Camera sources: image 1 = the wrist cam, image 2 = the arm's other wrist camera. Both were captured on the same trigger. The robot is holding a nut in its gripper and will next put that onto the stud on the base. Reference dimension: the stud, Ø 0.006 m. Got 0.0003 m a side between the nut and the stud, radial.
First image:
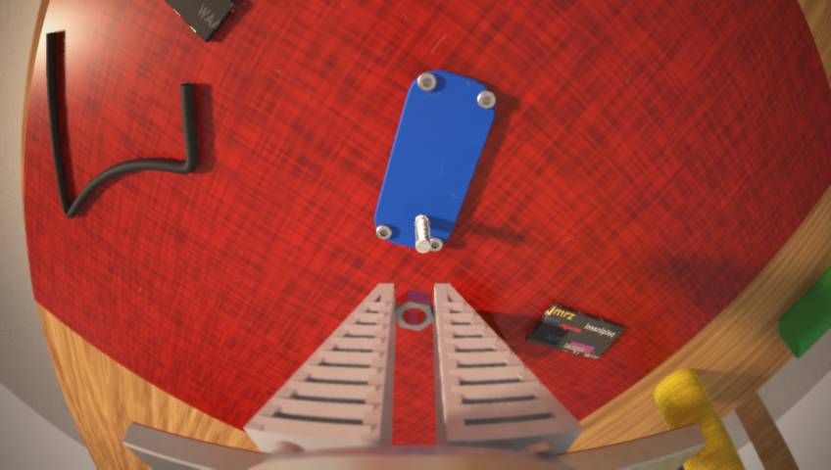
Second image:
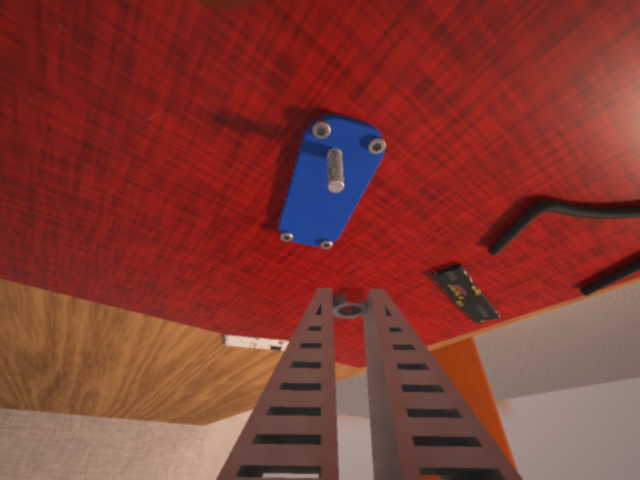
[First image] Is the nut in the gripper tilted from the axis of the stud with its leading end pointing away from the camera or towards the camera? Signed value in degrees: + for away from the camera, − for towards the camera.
0
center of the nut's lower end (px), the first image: (414, 303)
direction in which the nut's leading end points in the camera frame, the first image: [0.03, -0.52, 0.86]
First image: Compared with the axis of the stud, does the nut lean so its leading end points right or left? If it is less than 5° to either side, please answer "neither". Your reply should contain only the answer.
neither
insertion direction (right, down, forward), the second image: [0.01, -0.77, 0.63]
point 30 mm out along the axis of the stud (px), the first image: (424, 300)
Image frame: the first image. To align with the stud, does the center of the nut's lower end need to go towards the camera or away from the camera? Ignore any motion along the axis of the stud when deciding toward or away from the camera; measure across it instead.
away
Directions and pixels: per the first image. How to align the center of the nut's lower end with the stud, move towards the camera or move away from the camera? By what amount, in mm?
away, 7 mm
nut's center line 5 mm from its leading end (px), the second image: (349, 310)
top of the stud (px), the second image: (335, 186)
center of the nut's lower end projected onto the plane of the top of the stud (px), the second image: (342, 201)
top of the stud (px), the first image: (423, 246)
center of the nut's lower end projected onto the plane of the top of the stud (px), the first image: (414, 230)
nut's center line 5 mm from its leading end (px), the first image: (414, 316)
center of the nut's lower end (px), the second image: (348, 294)
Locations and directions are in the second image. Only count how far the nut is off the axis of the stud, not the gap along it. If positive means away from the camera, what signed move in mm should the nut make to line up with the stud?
-7 mm
